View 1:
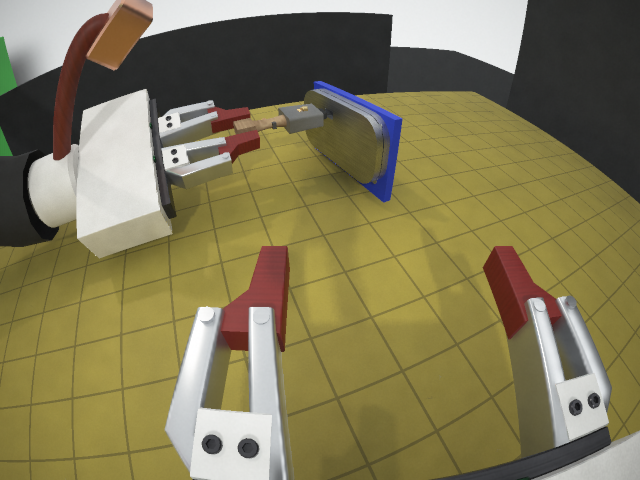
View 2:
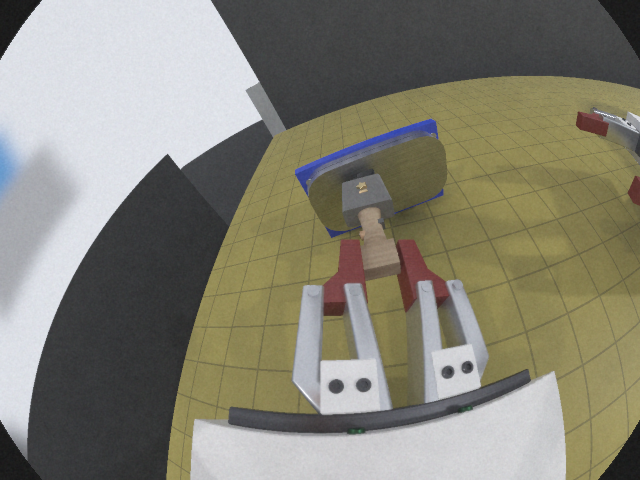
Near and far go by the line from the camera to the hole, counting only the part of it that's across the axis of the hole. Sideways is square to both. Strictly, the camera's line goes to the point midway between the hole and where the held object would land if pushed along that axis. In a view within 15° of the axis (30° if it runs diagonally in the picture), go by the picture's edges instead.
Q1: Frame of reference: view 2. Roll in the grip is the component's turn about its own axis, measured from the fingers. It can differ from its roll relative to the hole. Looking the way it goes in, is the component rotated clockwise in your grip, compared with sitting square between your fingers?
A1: No

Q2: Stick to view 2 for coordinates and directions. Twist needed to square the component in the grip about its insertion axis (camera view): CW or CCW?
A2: CW

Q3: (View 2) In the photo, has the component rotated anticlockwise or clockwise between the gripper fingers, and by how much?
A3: It has rotated 20° anticlockwise between the fingers.

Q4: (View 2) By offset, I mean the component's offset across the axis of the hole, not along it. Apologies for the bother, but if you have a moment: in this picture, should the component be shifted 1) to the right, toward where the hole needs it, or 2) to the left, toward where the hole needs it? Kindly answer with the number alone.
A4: 1

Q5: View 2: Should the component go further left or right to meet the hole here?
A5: right

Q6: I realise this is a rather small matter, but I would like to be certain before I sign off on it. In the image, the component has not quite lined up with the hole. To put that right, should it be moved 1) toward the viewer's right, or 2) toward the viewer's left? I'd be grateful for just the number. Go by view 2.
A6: 1

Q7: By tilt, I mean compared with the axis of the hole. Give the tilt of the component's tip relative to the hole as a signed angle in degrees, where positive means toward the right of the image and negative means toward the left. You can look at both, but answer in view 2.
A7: +7°
